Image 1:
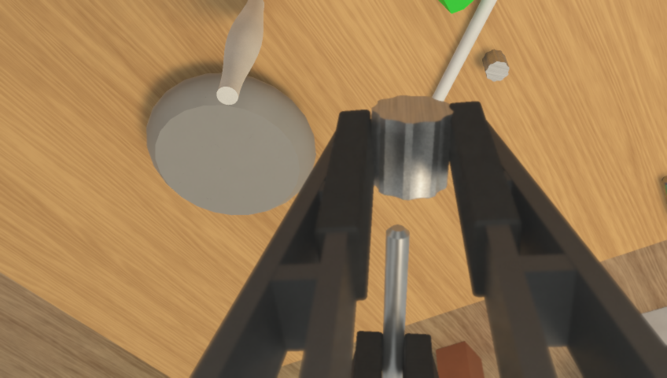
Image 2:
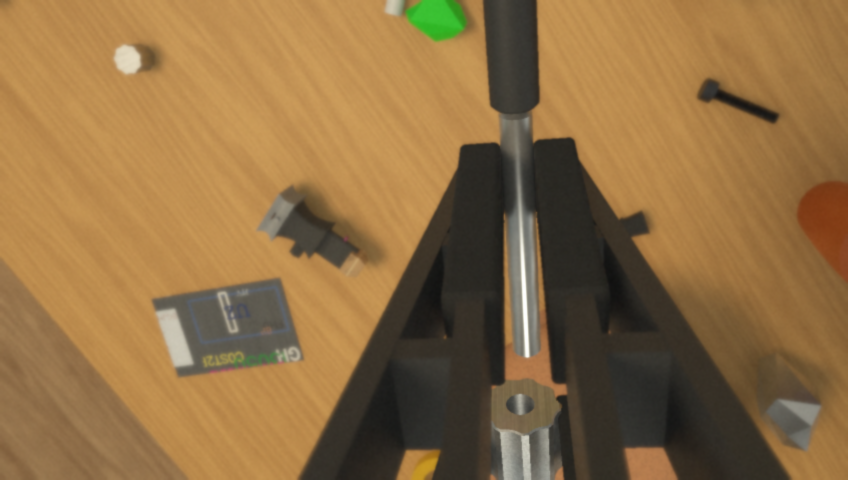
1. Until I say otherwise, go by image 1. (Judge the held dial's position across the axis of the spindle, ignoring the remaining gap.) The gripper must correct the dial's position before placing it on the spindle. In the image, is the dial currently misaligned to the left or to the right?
To the right
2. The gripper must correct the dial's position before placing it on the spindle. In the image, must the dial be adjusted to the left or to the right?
To the left
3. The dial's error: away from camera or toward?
Toward the camera.
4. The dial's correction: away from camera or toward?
Away from the camera.
